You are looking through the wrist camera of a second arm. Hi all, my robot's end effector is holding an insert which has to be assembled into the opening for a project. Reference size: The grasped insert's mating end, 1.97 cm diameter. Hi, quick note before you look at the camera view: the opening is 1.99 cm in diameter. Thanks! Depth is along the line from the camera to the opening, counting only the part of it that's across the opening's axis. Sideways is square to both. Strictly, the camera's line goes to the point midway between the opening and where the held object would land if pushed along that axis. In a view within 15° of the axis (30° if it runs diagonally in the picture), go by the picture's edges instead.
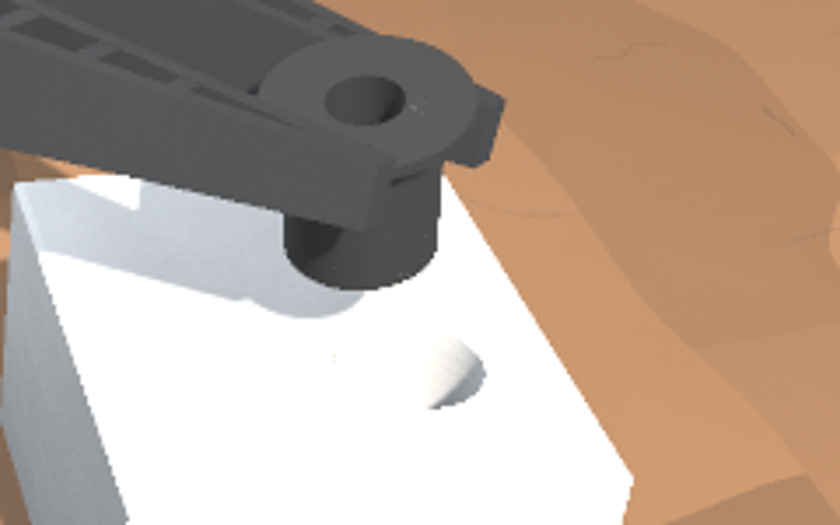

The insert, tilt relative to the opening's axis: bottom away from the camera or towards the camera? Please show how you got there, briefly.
If it were straight, the insert would be seen about 57° from end-on
It's seen about 47° from end-on
Its top leans 57 - 47 = 10° towards the camera, so its bottom points away from the camera
Final answer: away

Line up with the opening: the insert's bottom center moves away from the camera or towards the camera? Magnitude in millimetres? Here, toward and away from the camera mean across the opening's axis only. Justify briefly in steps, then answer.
Bottom at (360, 240), opening at (408, 365)
Gap along the axis ≈ 16.8 mm
Pushed straight in, it lands at (343, 340)
Its miss has a component of 15.2 px away from the camera
Scale that way ≈ 4.24 px/mm
Offset = 15.2 / 4.24 = 3.6 mm
Final answer: 3.6 mm towards

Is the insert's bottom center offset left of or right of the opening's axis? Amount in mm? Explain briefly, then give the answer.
Bottom at (360, 240), opening at (408, 365)
Gap along the axis ≈ 16.8 mm
Pushed straight in, it lands at (343, 340)
Its miss has a component of 68.8 px left
Scale that way ≈ 7.69 px/mm
Offset = 68.8 / 7.69 = 8.9 mm
Final answer: 8.9 mm left

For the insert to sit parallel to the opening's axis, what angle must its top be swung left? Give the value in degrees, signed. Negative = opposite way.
-5

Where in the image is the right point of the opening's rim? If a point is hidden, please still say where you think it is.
(485, 376)

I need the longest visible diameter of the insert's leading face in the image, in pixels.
154

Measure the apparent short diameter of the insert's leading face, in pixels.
100

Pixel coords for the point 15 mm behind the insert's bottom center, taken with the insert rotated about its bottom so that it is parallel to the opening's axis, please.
(376, 144)

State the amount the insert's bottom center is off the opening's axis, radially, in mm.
9.6
